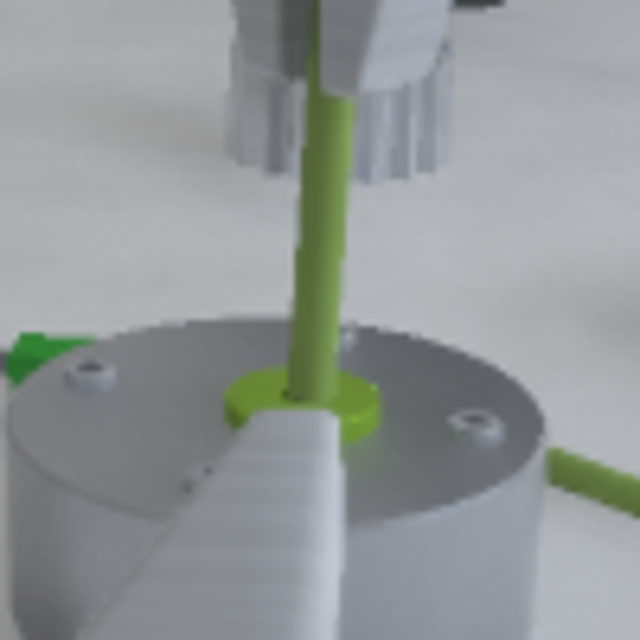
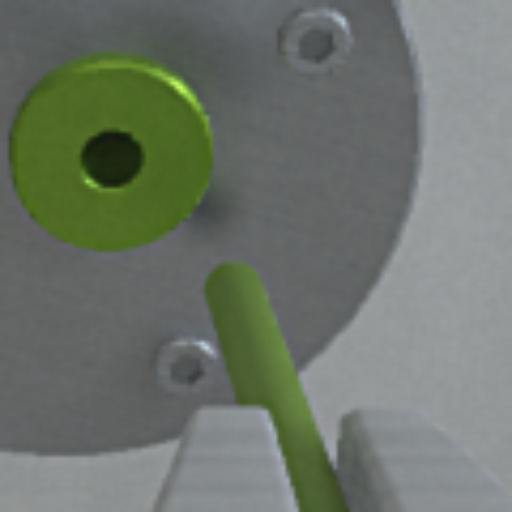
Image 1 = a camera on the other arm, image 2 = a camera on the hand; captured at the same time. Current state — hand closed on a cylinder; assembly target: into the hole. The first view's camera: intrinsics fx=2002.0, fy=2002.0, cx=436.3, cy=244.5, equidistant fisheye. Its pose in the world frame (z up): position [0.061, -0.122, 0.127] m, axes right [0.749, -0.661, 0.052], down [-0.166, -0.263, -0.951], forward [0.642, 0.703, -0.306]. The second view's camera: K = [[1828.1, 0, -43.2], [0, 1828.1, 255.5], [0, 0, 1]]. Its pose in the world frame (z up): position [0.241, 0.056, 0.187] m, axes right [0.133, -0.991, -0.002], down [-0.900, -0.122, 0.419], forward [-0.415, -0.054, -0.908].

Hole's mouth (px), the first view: [303, 393]
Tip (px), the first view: [310, 394]
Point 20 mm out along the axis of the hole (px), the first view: [308, 217]
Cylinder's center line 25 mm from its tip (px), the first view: [326, 154]
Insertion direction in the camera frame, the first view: [-0.05, 0.95, 0.31]
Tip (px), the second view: [232, 288]
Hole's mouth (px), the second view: [112, 160]
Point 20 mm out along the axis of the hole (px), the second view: [132, 261]
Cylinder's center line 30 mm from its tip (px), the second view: [292, 462]
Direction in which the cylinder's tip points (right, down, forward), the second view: [0.00, -0.38, 0.93]
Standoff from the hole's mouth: 5.4 mm
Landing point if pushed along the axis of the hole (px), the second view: [224, 260]
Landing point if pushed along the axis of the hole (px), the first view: [309, 443]

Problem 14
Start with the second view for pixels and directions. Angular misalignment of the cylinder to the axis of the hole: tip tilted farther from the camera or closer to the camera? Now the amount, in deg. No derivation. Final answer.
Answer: Farther, 3 degrees

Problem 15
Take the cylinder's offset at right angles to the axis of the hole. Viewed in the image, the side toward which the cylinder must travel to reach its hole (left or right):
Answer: Left

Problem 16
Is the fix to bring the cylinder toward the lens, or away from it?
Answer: Toward the lens, 11.6 mm.

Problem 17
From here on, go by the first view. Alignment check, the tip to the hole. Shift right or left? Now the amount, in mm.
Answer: Left, 0.8 mm

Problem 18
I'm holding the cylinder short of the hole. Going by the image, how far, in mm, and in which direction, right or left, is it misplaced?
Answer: 0.8 mm, right
